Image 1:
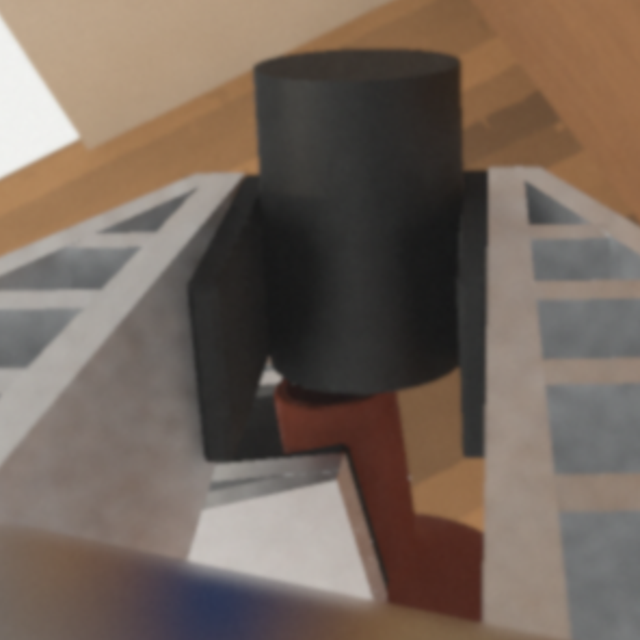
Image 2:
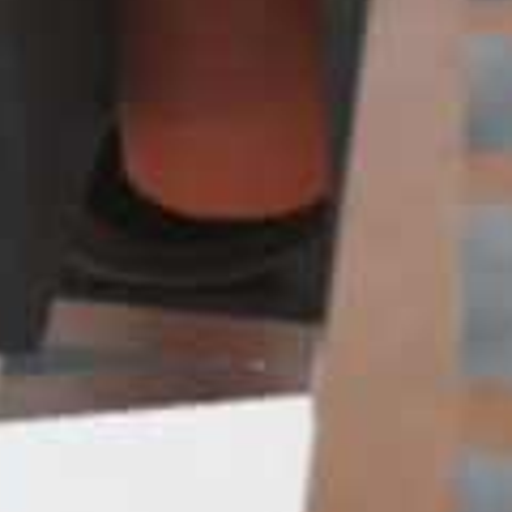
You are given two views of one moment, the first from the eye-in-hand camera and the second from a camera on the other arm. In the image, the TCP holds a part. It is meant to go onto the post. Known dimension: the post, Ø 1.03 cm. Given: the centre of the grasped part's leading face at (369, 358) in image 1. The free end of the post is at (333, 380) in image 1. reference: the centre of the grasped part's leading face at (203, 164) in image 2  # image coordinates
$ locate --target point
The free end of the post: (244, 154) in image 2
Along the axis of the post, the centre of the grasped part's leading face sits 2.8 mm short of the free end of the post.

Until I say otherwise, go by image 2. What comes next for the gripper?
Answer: Swing the part's back end 4° left and 5° to the near side, pivoting on its leading end. Shift the part 1.8 mm right and 4.0 mm to the near side. Then guide it straight on.
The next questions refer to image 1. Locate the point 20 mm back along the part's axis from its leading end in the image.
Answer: (359, 118)
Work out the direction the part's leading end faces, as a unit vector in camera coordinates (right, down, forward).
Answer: [0.02, 0.96, 0.27]
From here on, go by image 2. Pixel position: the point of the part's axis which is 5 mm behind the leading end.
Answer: (218, 250)
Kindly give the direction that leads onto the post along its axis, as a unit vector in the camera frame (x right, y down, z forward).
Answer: [-0.02, -0.89, -0.45]
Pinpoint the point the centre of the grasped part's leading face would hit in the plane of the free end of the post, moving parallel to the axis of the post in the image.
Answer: (199, 111)
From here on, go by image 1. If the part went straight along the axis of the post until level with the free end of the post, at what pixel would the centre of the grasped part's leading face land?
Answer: (373, 389)
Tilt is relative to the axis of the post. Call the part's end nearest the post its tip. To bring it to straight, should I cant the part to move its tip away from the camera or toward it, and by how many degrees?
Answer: Tip away from the camera, 2°
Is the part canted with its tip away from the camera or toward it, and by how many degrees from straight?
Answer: Tip toward the camera, 2°
